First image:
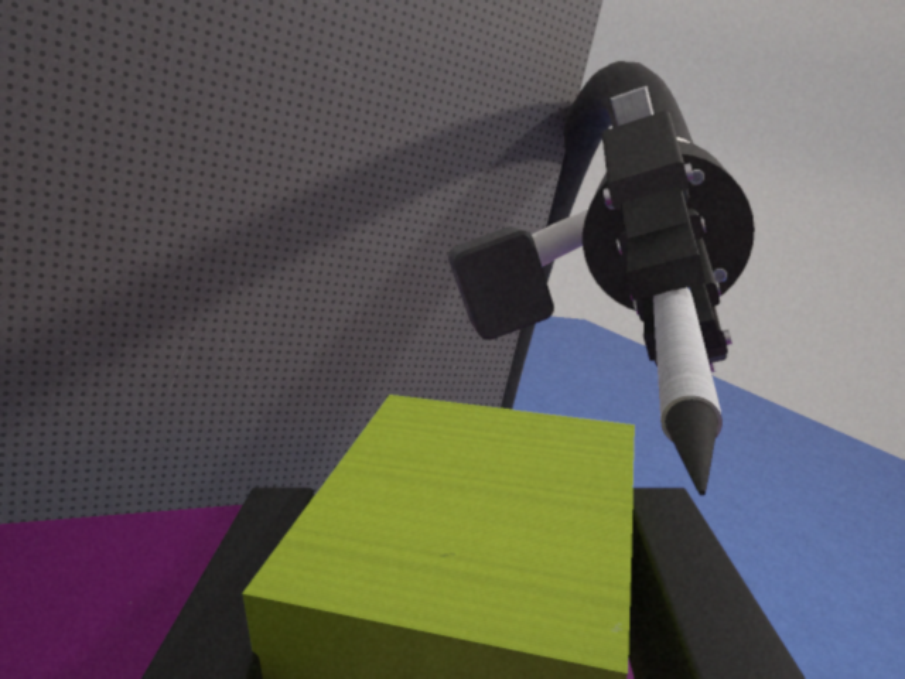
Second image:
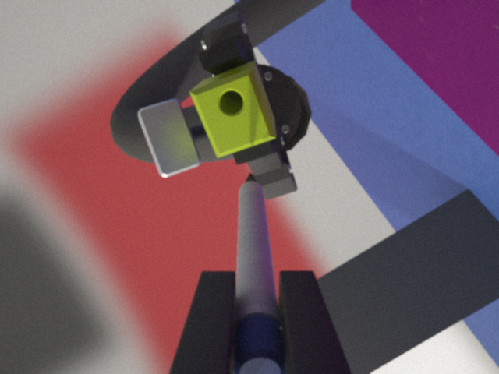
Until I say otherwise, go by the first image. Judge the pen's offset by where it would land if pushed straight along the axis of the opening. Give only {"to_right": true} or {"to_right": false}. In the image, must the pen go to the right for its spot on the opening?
{"to_right": false}
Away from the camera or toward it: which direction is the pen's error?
Toward the camera.
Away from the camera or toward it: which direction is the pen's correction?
Away from the camera.
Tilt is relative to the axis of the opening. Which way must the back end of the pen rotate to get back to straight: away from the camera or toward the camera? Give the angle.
Toward the camera, 3.5°
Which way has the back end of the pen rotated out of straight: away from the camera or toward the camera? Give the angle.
Away from the camera, 3.5°
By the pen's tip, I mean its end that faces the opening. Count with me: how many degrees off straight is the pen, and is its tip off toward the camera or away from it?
3.5 degrees, toward the camera.
